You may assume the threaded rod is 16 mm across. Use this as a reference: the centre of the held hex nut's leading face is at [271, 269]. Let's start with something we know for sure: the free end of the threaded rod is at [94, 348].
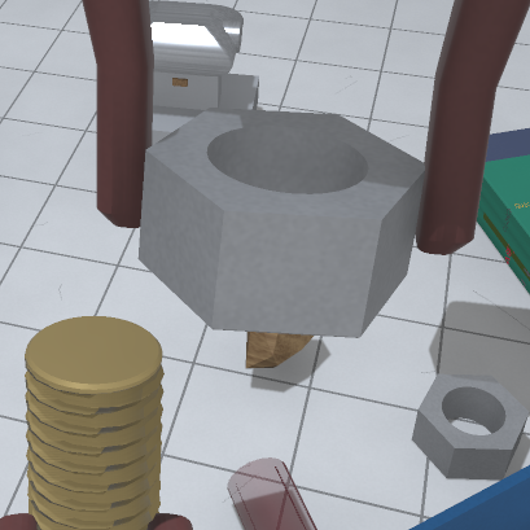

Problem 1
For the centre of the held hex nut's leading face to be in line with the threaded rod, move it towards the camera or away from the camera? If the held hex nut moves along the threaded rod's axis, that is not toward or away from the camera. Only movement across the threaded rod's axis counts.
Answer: towards
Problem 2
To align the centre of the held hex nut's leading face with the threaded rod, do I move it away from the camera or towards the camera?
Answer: towards
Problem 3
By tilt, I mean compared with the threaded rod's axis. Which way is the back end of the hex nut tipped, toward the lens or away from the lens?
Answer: Toward the lens
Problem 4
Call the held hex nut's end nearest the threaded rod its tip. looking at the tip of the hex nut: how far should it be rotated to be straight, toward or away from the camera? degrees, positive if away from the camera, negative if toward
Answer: -4°
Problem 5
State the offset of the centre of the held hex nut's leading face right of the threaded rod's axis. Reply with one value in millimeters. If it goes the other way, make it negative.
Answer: 19.4
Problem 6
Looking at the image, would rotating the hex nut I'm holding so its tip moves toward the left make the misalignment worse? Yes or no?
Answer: Yes
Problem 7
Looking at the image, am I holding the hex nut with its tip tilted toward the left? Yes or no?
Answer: Yes
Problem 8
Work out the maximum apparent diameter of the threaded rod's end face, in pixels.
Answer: 129
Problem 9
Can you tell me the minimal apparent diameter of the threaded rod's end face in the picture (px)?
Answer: 68
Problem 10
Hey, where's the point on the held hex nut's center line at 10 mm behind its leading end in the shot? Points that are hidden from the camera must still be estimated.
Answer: [282, 188]
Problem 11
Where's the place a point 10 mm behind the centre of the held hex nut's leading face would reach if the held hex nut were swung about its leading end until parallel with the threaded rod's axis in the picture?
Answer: [278, 185]
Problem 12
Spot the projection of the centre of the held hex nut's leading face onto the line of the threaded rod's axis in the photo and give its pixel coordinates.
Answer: [94, 277]
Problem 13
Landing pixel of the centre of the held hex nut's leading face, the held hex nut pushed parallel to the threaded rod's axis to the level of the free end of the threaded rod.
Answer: [266, 338]
